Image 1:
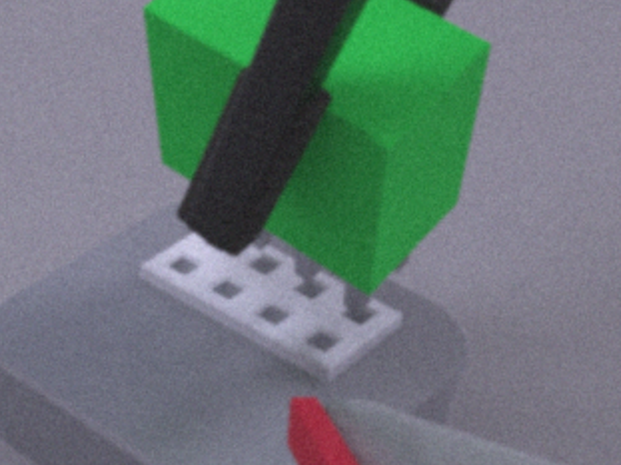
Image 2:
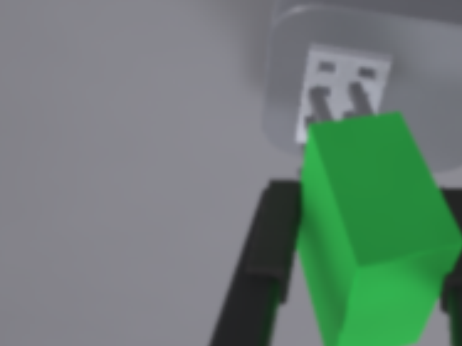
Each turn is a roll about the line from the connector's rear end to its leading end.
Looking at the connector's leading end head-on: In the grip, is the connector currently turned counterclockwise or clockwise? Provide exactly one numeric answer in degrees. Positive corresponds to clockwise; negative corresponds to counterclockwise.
-8
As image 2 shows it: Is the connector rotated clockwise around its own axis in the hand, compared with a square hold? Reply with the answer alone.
Yes
